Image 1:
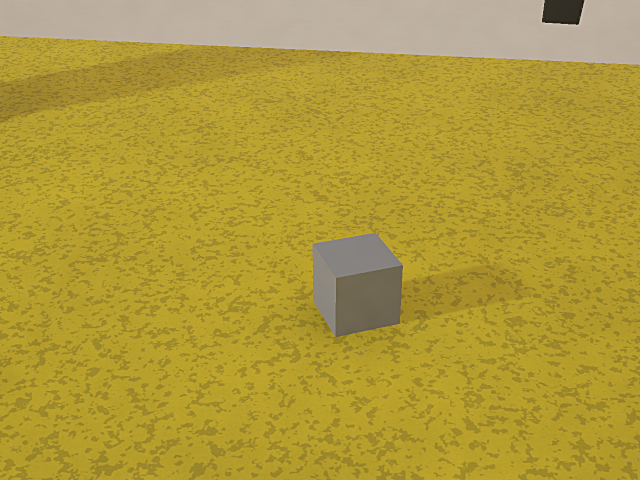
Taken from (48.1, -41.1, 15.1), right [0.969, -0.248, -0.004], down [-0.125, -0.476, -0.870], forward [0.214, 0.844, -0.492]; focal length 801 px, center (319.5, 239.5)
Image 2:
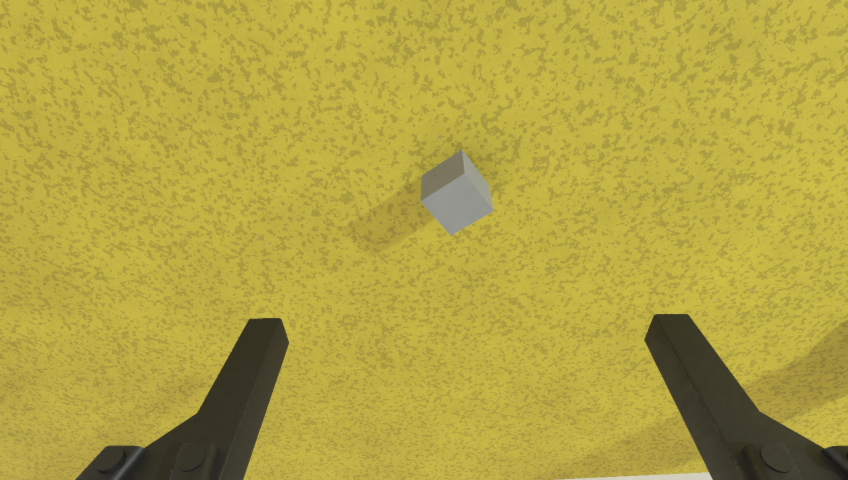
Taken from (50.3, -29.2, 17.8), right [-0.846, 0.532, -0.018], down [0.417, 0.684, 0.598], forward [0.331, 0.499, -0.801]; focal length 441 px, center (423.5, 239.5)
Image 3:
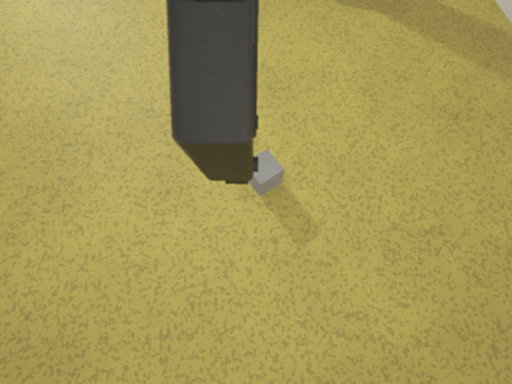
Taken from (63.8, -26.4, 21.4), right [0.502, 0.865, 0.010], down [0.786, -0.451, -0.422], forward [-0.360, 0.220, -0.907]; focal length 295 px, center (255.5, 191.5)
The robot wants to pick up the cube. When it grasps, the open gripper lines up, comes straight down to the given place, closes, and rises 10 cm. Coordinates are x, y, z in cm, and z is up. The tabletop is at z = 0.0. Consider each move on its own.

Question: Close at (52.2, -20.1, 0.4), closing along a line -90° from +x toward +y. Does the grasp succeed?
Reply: No.

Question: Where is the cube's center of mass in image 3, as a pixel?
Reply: (263, 173)

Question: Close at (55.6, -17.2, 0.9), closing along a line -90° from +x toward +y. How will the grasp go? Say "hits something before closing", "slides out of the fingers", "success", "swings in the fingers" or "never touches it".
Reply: slides out of the fingers

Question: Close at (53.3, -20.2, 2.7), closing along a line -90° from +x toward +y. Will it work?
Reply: No.

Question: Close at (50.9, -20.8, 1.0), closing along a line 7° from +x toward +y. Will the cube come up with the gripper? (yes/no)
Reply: no
